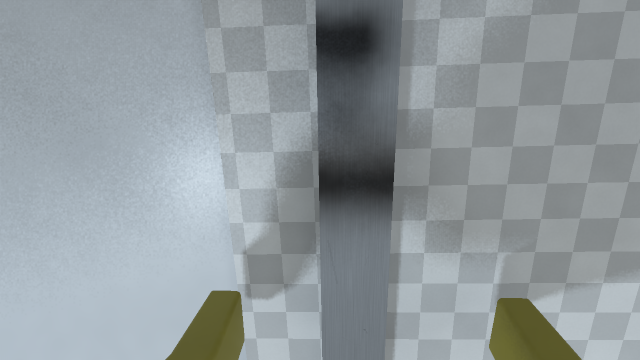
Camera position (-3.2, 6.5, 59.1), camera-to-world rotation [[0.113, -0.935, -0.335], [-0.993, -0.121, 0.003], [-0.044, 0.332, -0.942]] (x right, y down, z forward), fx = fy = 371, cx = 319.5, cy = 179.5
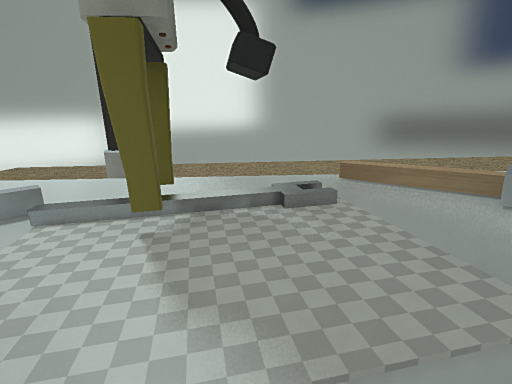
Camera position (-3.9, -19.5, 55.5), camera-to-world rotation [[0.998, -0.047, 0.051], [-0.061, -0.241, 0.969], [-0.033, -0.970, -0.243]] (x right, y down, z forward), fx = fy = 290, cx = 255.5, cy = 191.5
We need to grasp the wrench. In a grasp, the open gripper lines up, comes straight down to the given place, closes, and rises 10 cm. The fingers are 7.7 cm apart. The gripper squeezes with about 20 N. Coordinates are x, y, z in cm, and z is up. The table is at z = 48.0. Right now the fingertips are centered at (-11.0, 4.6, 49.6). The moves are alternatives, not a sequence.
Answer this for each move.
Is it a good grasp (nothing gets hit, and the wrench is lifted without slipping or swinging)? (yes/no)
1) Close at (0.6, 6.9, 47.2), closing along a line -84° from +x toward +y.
no
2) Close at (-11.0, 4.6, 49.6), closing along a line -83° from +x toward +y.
no
